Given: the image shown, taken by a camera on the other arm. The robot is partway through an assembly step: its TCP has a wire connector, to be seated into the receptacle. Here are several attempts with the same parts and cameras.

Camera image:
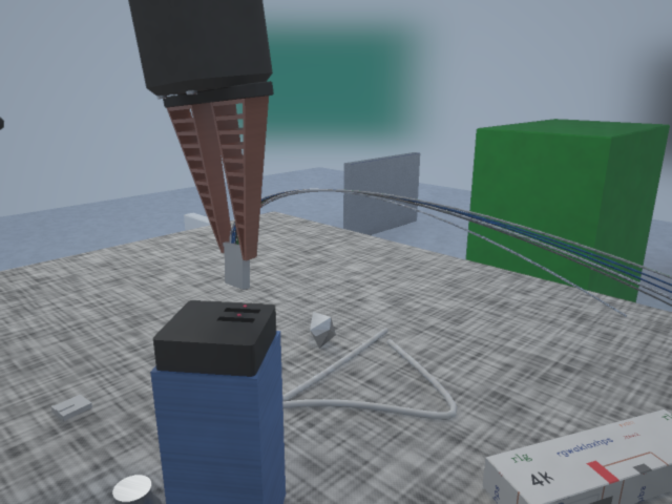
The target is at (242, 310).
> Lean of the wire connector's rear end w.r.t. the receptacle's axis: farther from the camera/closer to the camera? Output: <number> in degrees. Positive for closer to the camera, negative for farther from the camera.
-8
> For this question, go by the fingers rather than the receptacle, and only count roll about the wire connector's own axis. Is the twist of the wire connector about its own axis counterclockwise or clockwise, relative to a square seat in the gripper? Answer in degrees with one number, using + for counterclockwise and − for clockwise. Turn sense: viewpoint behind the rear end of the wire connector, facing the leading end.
1
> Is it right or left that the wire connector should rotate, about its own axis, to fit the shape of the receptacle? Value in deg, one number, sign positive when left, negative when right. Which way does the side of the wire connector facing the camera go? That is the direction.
-42
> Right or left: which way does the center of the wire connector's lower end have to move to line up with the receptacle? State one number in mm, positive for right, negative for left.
2
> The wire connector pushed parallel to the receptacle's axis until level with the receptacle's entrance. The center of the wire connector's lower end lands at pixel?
(238, 306)

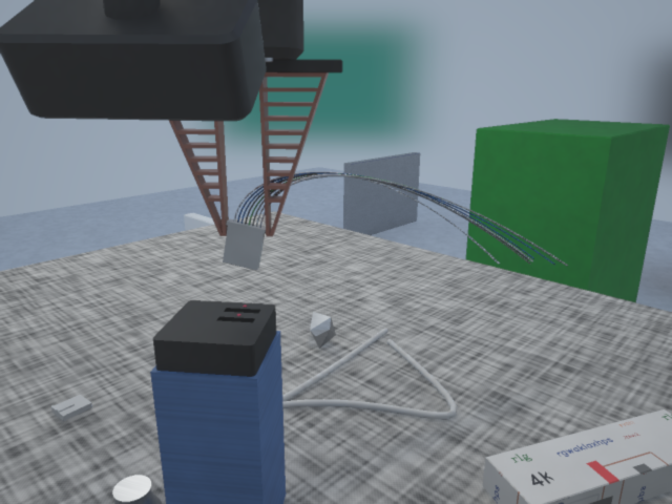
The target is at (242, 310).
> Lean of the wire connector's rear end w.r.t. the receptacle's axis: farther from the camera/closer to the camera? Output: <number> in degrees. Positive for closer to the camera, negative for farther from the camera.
4
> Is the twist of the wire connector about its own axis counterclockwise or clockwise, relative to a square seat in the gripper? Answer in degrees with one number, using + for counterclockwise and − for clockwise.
-4
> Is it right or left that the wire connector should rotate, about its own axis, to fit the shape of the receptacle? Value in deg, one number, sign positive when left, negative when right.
0
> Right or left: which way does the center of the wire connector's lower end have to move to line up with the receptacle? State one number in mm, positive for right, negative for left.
-1
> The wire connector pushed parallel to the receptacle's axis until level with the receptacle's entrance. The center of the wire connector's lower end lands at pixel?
(243, 309)

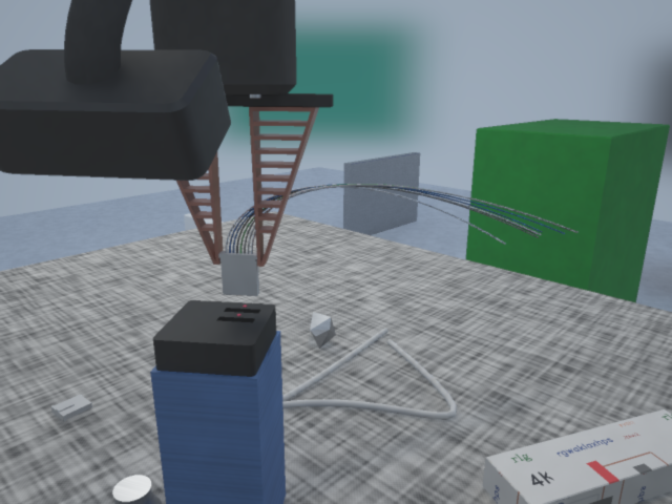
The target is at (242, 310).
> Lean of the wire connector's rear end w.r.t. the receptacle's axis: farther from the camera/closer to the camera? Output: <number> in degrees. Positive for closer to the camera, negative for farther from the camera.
0
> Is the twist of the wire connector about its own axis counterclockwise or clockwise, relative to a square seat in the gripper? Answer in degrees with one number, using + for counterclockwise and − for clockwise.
0
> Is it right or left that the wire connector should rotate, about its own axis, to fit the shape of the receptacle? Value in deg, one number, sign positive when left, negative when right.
0
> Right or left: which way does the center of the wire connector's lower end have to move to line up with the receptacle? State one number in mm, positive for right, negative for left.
0
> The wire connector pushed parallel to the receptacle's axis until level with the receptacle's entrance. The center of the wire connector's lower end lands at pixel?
(242, 310)

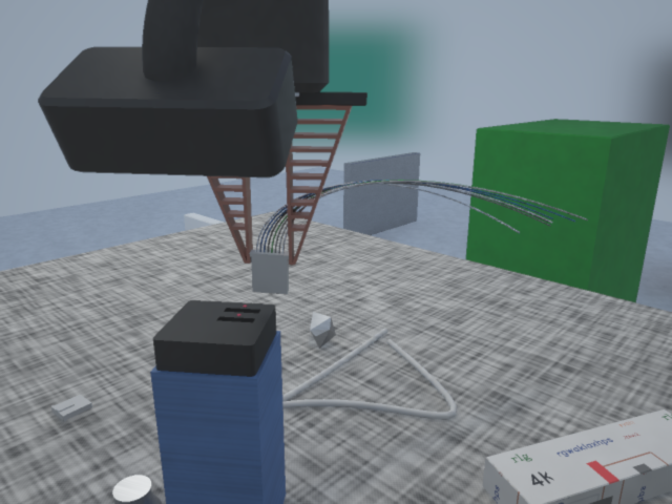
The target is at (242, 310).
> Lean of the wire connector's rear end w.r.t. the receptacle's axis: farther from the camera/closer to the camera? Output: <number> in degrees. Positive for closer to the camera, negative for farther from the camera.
6
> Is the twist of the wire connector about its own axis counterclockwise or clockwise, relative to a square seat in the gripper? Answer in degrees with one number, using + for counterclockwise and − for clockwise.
0
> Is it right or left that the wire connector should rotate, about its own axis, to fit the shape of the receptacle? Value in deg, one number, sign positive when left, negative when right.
2
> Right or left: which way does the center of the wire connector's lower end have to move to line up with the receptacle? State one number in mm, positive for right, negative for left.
-16
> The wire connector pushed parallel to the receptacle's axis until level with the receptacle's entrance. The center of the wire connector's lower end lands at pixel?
(271, 309)

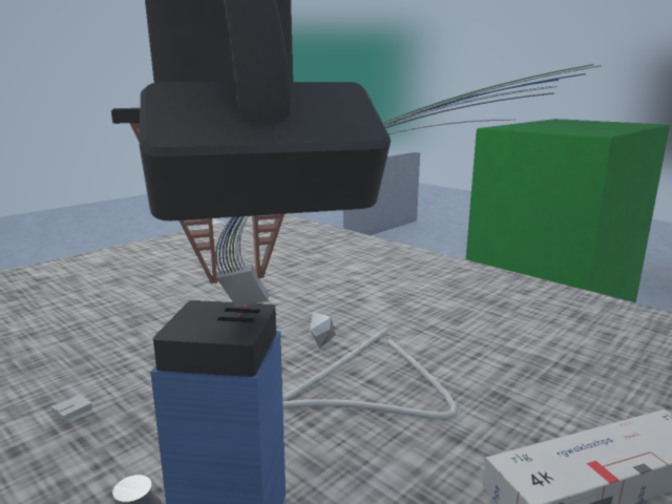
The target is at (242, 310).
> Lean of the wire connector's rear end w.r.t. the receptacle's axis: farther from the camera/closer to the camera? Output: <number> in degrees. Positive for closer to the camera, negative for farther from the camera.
18
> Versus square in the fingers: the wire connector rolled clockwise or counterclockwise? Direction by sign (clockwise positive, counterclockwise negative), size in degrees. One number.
21
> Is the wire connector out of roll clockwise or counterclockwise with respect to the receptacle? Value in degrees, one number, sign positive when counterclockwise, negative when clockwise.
-1
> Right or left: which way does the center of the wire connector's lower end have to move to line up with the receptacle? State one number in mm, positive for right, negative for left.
-6
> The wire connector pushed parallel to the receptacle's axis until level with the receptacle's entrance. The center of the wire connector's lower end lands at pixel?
(253, 311)
